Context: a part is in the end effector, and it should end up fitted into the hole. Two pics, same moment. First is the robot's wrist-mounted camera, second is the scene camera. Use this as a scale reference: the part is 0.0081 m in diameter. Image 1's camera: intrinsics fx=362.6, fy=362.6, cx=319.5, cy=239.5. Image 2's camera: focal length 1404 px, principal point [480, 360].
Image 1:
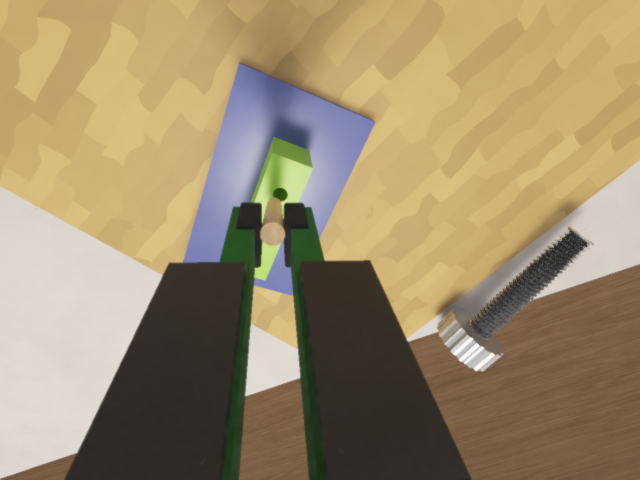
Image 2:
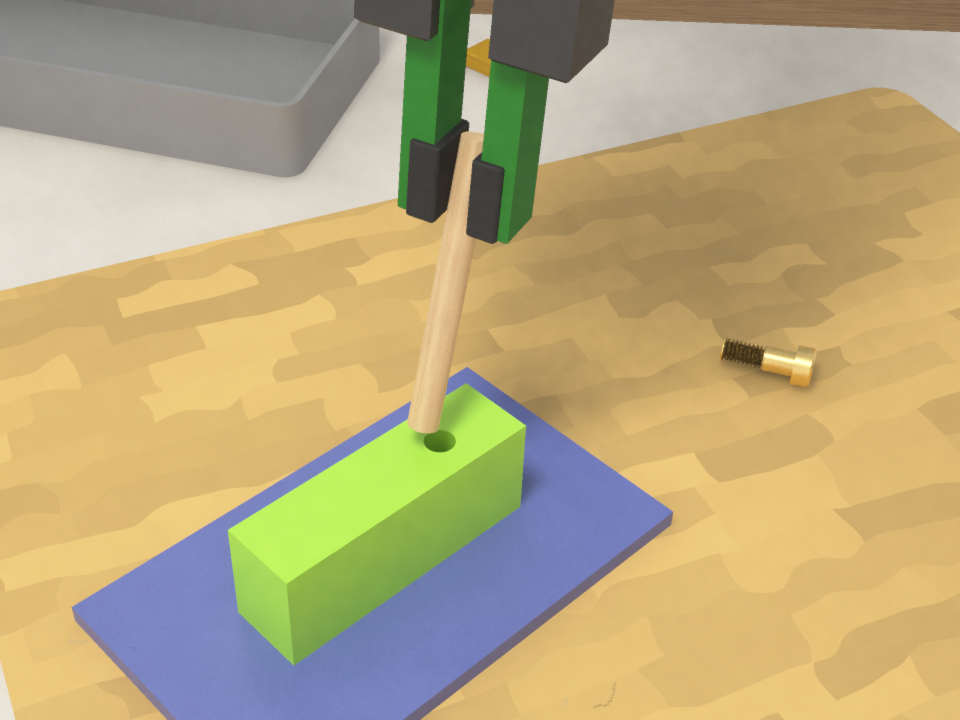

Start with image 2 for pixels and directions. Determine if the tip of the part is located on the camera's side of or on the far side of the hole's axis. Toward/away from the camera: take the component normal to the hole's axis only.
camera's side
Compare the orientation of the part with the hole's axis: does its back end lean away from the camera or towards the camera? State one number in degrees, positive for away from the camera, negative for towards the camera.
16
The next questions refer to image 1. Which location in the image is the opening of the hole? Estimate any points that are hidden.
[280, 194]
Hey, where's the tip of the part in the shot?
[274, 205]
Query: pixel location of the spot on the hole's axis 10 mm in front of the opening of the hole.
[280, 202]
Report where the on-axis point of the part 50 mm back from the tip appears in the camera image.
[273, 221]
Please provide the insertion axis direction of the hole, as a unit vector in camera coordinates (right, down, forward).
[-0.08, -0.52, 0.85]
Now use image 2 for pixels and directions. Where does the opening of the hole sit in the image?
[439, 441]
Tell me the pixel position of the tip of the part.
[423, 425]
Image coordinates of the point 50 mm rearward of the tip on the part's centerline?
[458, 241]
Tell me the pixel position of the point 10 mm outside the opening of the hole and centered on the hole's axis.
[440, 412]
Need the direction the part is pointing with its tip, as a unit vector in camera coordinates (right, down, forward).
[-0.19, 0.89, 0.41]
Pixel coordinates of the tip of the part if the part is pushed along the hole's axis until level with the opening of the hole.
[422, 444]
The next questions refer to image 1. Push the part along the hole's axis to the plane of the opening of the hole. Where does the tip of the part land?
[274, 199]
